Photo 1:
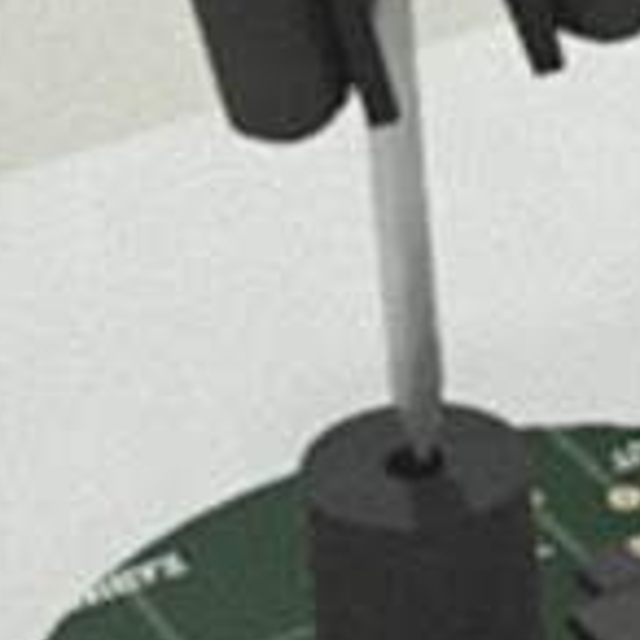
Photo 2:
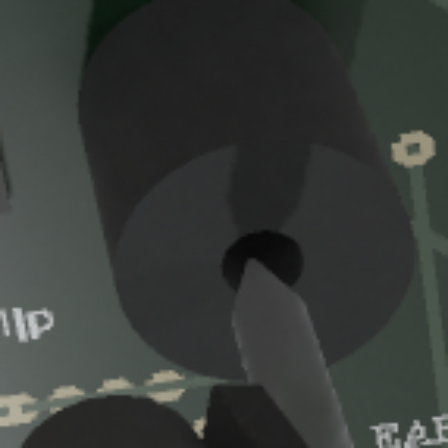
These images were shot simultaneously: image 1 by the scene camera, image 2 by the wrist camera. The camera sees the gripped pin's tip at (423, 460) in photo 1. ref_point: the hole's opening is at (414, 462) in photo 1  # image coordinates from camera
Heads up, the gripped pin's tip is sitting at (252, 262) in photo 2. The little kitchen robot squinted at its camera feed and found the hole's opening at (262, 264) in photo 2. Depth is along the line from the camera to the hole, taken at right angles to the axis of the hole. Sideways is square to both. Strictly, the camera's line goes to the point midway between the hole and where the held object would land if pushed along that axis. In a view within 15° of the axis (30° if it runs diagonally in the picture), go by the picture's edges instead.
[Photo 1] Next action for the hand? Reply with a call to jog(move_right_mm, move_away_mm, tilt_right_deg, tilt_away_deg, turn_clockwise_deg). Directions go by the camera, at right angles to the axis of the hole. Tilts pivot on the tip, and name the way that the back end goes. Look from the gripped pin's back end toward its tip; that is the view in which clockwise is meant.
jog(-0.5, 0.1, 0, 0, 0)
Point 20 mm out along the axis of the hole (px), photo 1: (383, 125)
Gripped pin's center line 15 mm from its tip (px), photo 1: (400, 208)
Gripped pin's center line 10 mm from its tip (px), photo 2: (291, 388)
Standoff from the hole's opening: 0.1 mm
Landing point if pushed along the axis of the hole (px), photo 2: (251, 261)
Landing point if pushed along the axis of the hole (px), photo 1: (423, 462)
